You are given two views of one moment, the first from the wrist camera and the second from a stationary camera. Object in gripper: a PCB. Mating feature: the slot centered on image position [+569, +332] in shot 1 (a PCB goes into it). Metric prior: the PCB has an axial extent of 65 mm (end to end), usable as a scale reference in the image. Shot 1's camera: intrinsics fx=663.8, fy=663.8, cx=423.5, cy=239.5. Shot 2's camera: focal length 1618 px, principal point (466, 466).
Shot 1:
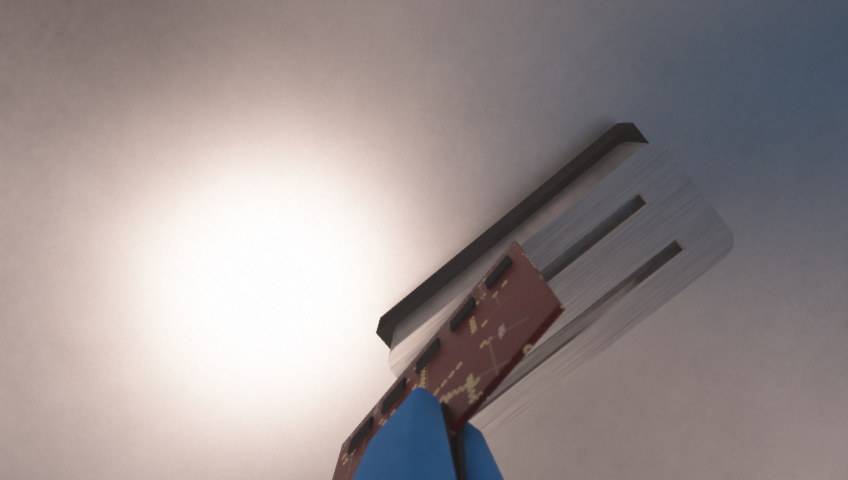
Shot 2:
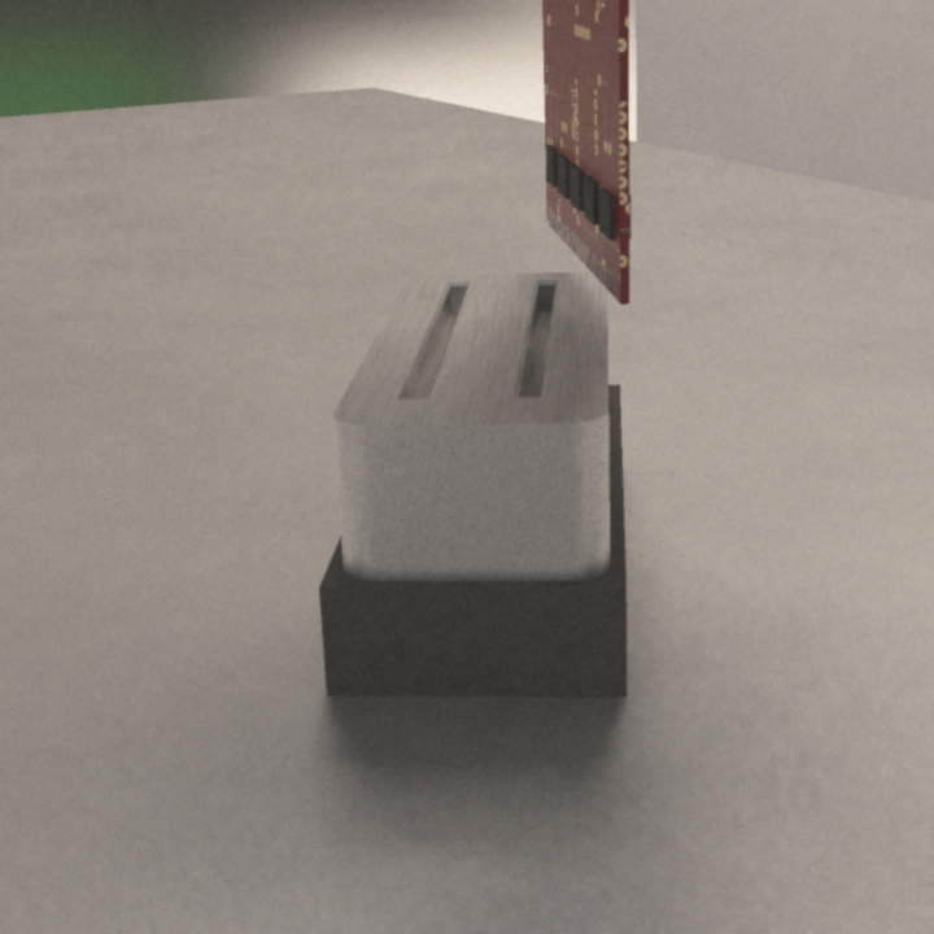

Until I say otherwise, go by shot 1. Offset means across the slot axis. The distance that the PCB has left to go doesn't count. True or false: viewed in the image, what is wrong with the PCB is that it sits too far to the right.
False

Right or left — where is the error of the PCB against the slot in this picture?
Left

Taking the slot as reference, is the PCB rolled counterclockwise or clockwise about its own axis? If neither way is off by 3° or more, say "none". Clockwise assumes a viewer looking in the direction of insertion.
Counterclockwise

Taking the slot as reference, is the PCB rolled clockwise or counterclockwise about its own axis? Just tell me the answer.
Counterclockwise
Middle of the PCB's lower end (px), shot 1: (427, 346)
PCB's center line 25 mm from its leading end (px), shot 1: (427, 381)
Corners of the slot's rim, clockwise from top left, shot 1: (460, 410), (676, 241), (683, 250), (467, 418)
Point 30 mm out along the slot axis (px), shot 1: (594, 371)
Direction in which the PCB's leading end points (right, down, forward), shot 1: [0.01, -0.17, 0.99]
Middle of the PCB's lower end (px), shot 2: (583, 259)
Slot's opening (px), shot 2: (439, 332)
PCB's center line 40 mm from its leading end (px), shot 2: (580, 36)
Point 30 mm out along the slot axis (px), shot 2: (431, 152)
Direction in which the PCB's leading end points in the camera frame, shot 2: [0.04, 0.95, 0.32]
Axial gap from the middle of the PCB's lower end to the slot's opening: 5.4 mm
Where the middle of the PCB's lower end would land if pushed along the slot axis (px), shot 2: (583, 288)
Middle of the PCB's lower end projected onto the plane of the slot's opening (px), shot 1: (428, 340)
